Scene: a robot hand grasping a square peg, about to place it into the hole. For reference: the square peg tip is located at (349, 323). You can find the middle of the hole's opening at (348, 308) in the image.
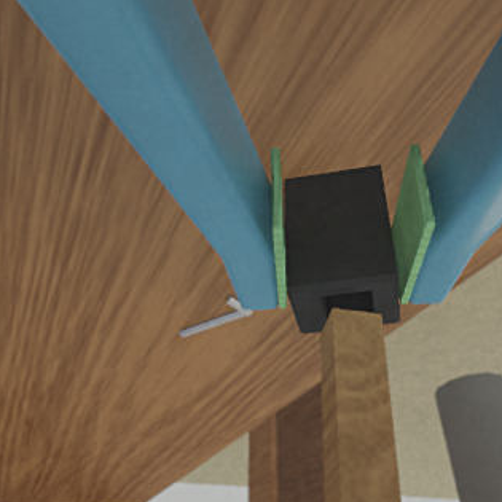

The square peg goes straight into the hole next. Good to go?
No. Turn the square peg 22° counterclockwise, as seen from its rear end. Then guide it straight in.
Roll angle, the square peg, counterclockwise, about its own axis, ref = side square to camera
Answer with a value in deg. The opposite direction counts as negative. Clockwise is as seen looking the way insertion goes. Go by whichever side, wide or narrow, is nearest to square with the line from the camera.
-18
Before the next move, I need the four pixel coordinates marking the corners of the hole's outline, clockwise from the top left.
(320, 296), (371, 290), (375, 318), (327, 324)
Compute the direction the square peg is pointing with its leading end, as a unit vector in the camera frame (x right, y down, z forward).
[-0.02, -0.83, 0.55]
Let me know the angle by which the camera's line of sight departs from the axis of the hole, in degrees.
55
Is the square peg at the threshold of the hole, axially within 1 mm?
No
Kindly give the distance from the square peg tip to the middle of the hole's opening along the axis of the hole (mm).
4.5
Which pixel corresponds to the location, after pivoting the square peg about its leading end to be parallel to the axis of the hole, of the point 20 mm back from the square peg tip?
(356, 395)
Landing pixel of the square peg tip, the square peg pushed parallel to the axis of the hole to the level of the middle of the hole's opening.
(348, 308)
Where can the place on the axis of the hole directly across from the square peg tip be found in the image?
(350, 323)
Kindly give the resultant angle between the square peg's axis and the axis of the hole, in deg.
1
